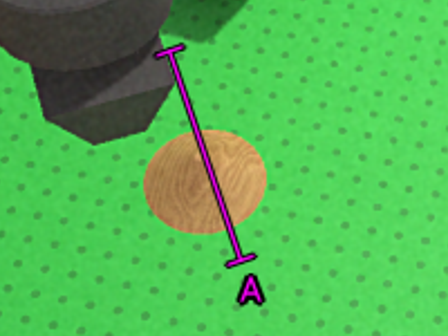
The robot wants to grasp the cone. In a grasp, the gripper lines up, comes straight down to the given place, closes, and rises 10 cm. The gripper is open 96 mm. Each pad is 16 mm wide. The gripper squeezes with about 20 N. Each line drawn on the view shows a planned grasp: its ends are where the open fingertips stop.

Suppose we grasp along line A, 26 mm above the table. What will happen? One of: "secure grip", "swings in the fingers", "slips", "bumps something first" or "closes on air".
closes on air
